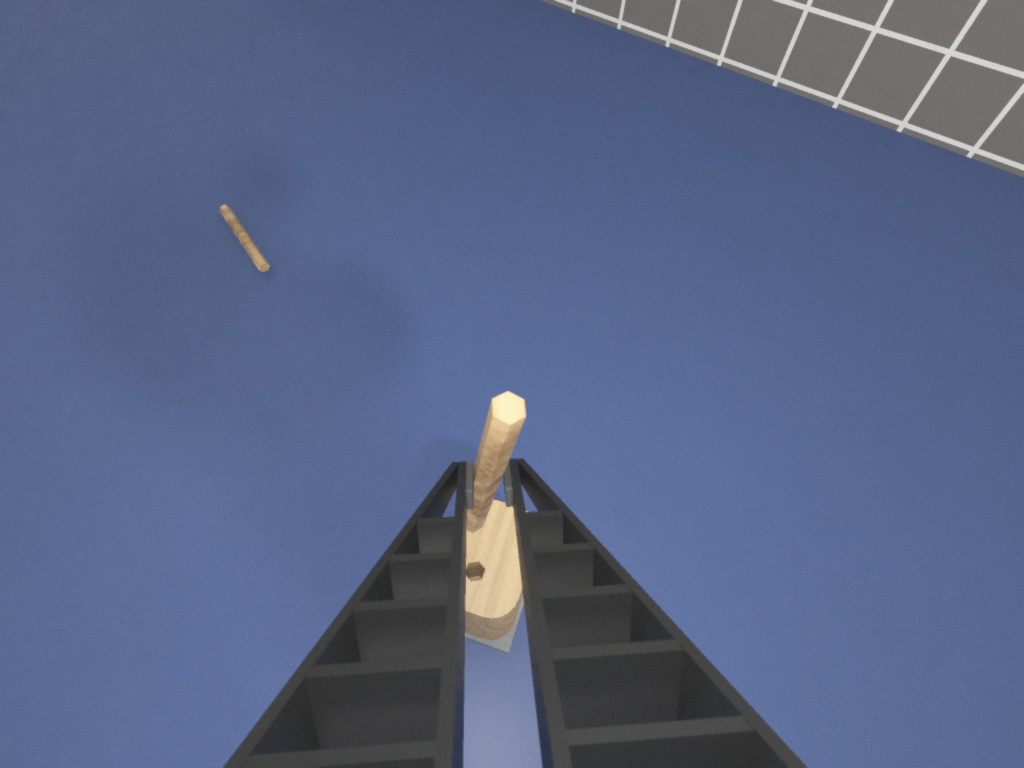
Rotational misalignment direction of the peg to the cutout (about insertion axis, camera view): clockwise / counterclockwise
counterclockwise
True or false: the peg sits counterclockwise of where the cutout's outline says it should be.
True.
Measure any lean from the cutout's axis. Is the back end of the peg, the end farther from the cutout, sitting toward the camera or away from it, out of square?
Toward the camera
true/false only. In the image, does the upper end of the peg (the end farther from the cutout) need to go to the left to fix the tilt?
true
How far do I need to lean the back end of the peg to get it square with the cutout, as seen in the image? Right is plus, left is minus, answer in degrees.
-6.6°
